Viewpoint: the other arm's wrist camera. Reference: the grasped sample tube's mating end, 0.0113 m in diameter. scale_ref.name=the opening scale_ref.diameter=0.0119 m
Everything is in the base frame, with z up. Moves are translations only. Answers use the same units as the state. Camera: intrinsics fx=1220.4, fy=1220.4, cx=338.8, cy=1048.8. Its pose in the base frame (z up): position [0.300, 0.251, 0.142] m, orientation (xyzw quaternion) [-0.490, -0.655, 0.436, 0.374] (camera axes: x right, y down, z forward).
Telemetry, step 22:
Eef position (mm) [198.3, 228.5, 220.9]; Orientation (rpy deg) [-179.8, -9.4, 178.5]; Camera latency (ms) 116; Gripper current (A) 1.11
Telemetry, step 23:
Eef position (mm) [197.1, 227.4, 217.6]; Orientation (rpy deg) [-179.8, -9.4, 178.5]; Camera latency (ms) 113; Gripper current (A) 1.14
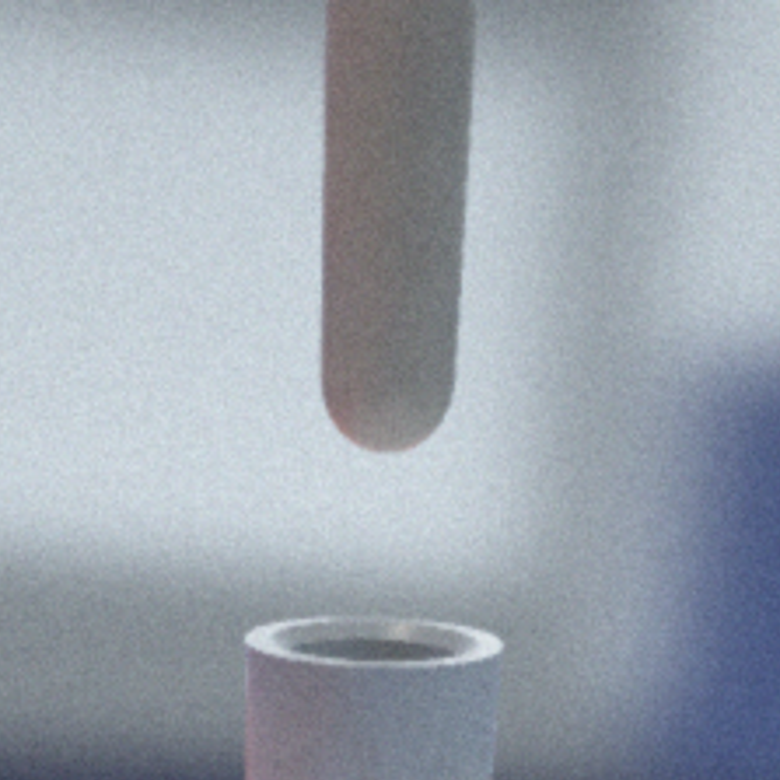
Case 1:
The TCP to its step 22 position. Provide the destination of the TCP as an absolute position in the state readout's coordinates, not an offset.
[198.3, 228.5, 220.9]

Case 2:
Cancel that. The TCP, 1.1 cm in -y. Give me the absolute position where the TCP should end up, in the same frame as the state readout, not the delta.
[197.1, 216.4, 217.6]

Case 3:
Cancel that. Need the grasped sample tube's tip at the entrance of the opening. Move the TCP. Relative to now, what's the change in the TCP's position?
[29.7, 6.6, -14.6]
